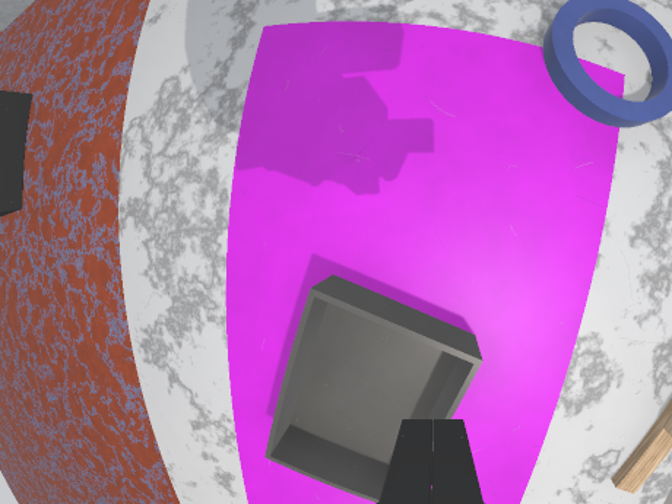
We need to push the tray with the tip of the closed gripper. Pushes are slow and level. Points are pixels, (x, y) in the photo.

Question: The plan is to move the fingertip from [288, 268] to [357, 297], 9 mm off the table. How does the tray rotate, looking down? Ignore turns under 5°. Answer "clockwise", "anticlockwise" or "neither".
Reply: clockwise
